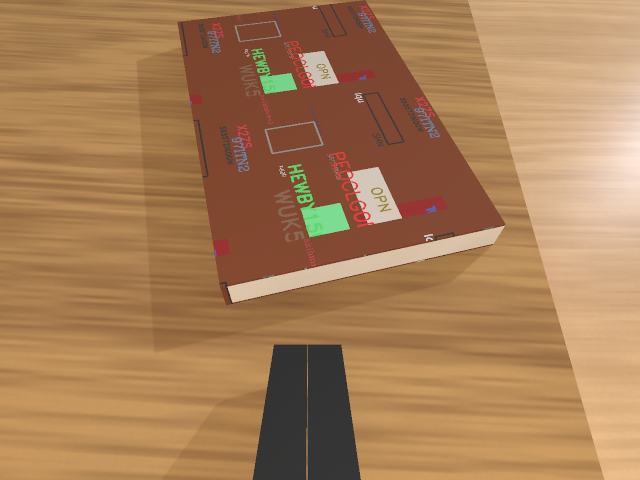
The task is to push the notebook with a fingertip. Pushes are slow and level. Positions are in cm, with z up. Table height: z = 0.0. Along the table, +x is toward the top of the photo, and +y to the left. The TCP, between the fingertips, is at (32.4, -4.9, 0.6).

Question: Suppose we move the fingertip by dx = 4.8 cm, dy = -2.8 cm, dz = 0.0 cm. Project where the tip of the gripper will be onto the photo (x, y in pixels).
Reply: (391, 225)

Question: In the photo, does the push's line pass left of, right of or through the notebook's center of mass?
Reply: Right of it

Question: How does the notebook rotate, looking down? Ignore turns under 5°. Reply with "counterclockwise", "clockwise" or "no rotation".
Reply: counterclockwise
